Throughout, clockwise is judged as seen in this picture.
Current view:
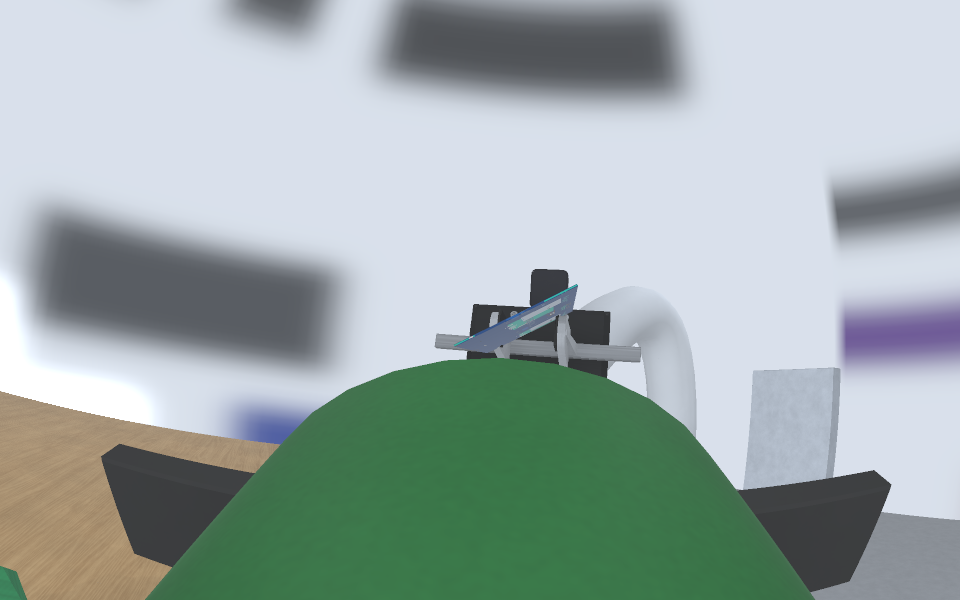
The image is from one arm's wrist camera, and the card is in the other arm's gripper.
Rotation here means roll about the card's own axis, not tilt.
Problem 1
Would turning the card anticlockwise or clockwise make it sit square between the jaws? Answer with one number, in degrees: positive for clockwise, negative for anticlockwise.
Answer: 30.1
